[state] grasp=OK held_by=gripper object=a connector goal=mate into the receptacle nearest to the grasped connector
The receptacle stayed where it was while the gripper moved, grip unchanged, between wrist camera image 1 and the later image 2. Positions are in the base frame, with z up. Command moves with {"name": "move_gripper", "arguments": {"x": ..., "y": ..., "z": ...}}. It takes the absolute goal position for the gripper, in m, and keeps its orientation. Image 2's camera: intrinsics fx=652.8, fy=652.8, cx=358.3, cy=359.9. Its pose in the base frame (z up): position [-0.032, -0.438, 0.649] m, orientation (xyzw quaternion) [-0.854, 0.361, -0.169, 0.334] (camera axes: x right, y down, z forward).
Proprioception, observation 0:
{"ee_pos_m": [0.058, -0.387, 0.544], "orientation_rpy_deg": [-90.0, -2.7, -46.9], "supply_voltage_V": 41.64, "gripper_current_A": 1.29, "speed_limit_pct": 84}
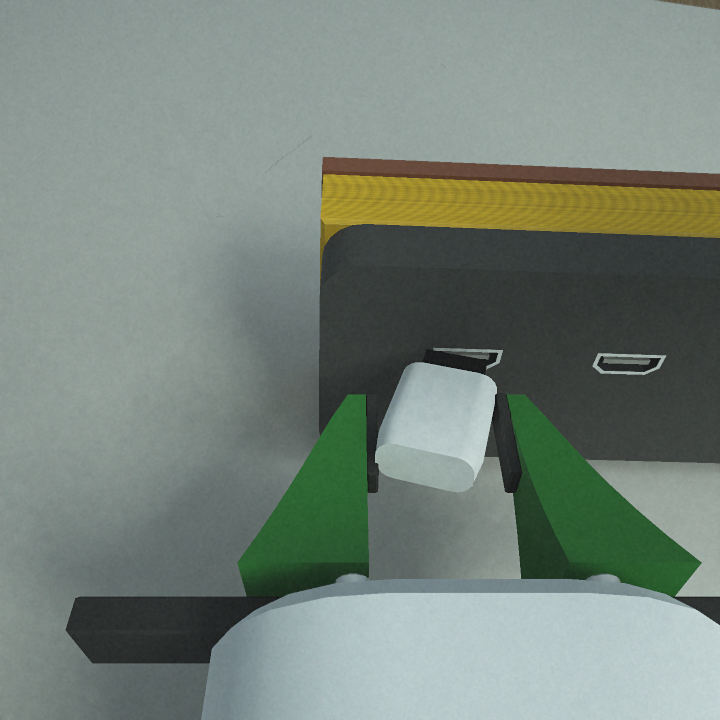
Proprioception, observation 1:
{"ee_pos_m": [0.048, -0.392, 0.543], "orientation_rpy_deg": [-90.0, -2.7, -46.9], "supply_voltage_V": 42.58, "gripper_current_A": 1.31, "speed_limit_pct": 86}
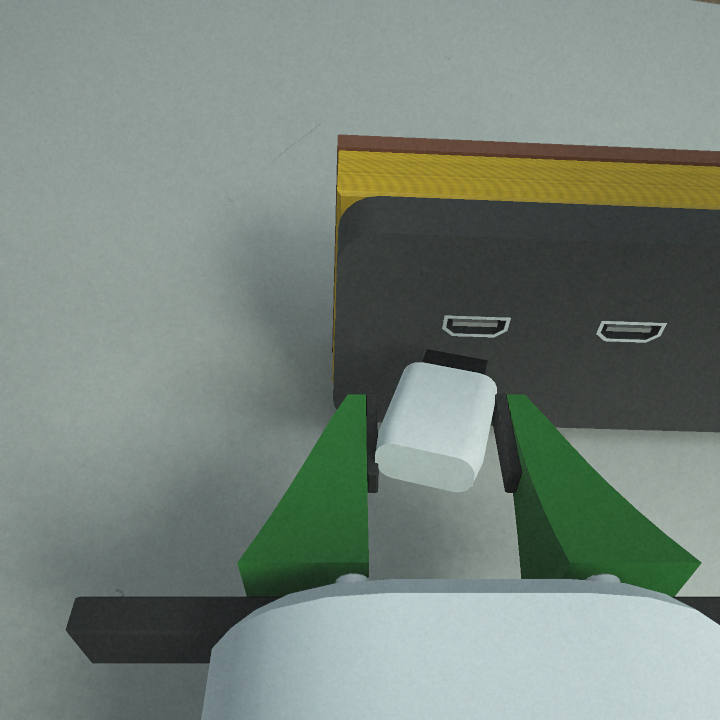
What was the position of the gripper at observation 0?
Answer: [0.058, -0.387, 0.544]

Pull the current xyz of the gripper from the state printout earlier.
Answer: [0.048, -0.392, 0.543]
